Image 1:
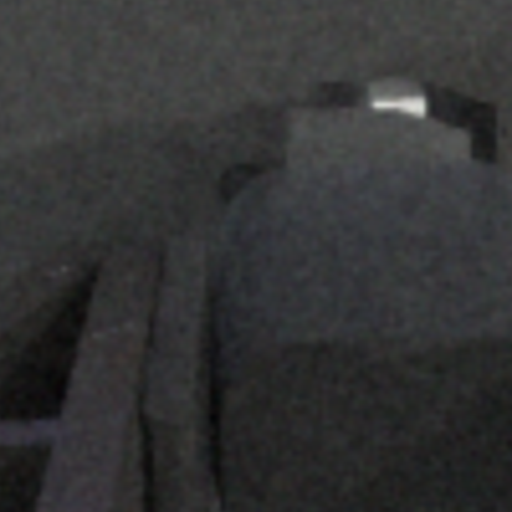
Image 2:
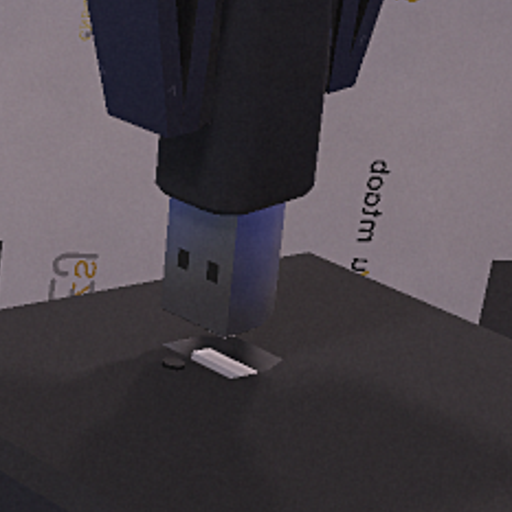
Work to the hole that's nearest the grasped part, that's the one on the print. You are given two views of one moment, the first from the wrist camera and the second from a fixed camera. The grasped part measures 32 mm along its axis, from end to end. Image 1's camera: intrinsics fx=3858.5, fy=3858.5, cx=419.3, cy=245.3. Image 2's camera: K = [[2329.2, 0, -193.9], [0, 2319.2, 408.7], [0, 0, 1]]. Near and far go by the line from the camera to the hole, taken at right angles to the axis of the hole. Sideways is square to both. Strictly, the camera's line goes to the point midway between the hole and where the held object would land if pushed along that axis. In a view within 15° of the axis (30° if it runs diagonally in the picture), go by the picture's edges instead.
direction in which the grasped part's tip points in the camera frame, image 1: [-0.02, -0.29, 0.96]
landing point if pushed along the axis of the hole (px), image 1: (372, 173)
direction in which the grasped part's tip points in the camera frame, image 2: [-0.01, 0.89, 0.45]
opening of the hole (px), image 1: (403, 179)
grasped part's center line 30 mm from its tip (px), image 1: (391, 448)
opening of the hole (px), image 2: (227, 354)
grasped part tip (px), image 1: (382, 199)
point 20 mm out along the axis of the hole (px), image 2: (264, 141)
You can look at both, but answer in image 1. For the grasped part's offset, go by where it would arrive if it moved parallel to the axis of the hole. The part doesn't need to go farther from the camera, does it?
Yes, it does.
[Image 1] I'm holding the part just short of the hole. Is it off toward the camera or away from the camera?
It's off toward the camera.
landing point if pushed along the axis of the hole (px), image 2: (214, 355)
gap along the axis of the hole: 3.9 mm
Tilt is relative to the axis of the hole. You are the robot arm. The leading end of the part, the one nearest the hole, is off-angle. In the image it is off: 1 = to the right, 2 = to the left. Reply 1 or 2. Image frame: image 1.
1
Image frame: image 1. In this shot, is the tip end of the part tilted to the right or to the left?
It's tilted to the right.
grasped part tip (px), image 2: (221, 314)
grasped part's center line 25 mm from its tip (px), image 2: (248, 45)
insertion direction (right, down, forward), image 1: [-0.12, -0.29, 0.95]
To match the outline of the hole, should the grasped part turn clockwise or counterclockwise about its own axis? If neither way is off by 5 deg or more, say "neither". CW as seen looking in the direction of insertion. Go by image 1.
neither
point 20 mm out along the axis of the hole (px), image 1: (465, 324)
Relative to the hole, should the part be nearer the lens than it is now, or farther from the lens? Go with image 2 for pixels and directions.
Farther
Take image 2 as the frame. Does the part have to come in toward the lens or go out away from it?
out
